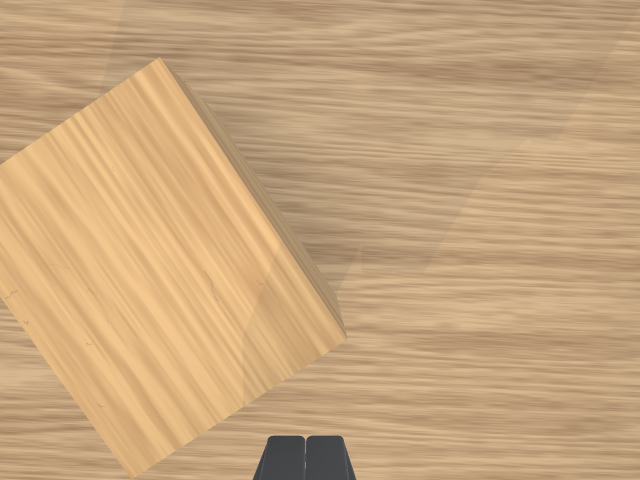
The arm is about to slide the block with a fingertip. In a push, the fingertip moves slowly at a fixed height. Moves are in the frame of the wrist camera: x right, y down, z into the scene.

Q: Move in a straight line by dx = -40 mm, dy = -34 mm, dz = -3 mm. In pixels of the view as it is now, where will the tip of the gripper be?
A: (136, 342)

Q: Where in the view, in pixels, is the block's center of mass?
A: (180, 261)

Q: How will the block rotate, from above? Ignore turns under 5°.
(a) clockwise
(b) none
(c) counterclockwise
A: a
